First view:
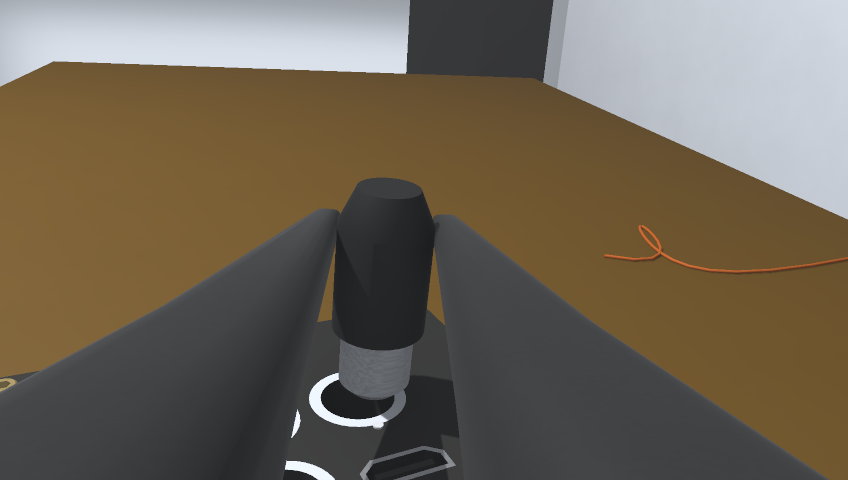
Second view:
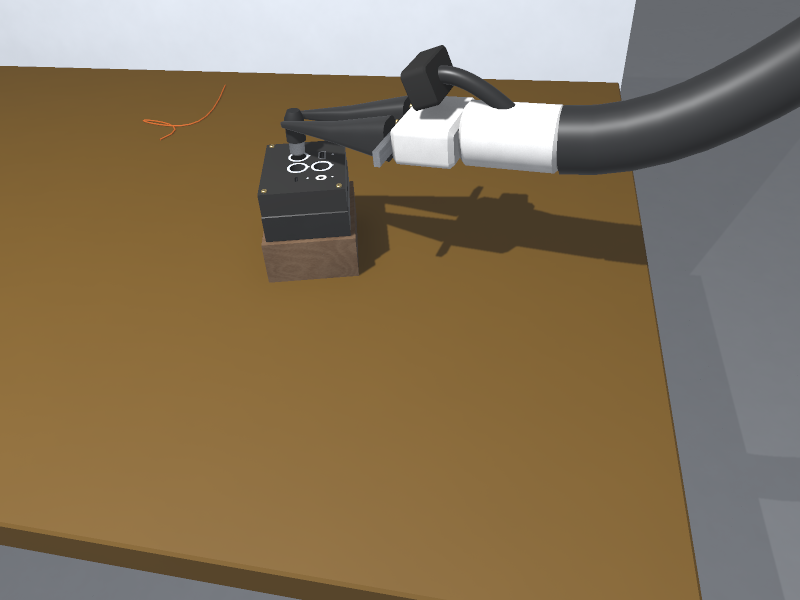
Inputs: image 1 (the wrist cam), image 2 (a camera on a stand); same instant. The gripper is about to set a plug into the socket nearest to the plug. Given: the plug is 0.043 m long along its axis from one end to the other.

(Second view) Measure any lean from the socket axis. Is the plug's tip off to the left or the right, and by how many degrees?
The left, 2.1°
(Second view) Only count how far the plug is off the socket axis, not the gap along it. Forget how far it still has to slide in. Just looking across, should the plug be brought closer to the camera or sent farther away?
closer
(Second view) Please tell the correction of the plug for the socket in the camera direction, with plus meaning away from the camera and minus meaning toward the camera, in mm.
-4 mm
